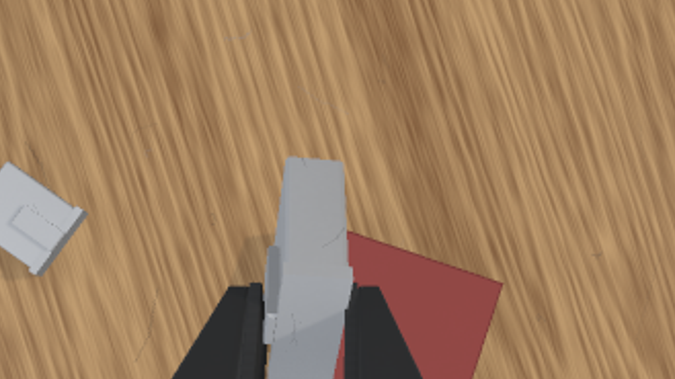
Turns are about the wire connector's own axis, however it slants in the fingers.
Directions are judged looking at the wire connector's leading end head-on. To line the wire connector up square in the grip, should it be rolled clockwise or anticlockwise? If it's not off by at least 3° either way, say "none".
Clockwise

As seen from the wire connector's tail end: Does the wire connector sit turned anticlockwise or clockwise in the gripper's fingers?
Clockwise

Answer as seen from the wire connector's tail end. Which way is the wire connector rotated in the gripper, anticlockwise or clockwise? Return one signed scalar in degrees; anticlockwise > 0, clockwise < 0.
-9
